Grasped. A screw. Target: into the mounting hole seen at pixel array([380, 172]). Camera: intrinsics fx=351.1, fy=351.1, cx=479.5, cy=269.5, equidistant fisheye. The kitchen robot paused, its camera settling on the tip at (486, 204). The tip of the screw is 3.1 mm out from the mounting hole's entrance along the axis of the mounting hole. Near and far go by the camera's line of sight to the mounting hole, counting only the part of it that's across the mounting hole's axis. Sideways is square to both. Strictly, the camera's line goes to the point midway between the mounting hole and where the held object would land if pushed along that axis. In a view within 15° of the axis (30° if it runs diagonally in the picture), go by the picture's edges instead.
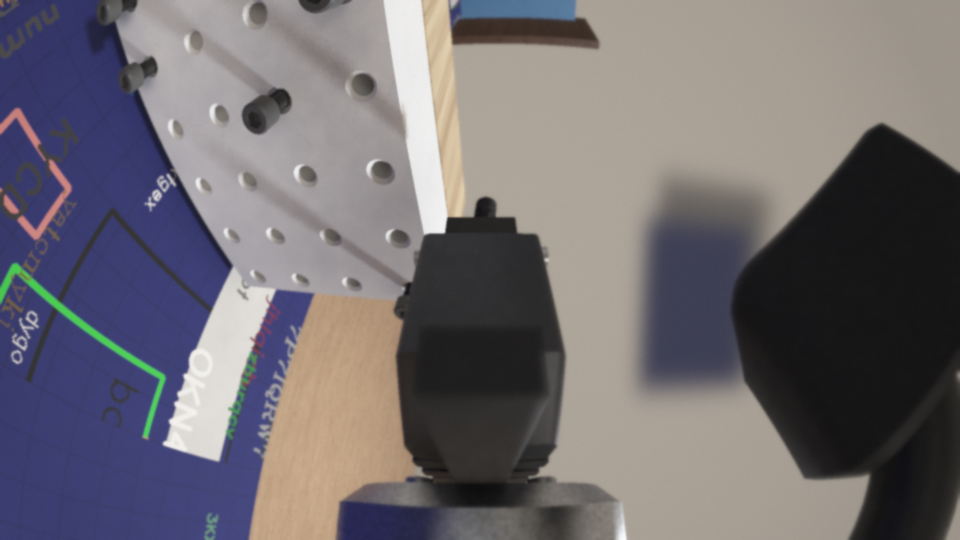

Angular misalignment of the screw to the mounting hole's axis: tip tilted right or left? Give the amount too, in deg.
Left, 1 degree
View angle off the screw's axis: 37 degrees

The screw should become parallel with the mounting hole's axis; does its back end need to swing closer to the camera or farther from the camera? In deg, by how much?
Farther, 1 degree
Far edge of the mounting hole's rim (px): (378, 180)
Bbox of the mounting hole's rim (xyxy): [370, 163, 391, 181]
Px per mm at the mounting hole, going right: 2.6
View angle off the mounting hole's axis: 39 degrees
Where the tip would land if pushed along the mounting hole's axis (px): (487, 199)
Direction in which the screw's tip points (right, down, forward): [0.09, -0.74, 0.67]
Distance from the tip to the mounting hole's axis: 41.8 mm
